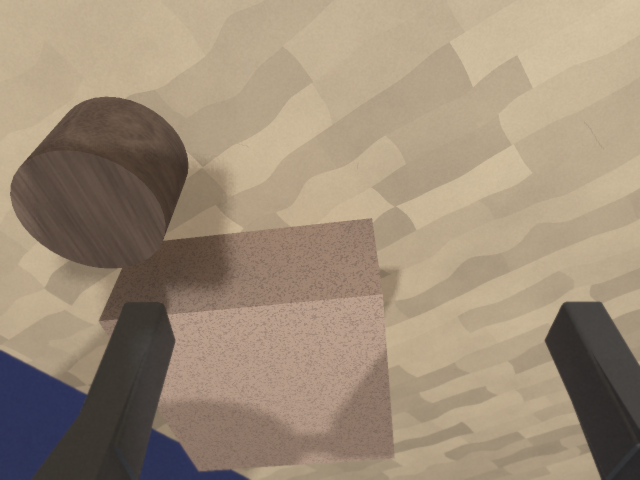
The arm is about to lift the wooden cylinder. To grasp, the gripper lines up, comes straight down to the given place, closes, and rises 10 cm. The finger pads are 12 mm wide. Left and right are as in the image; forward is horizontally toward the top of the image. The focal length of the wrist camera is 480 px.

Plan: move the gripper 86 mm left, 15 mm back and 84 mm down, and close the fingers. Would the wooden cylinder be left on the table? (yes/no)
no
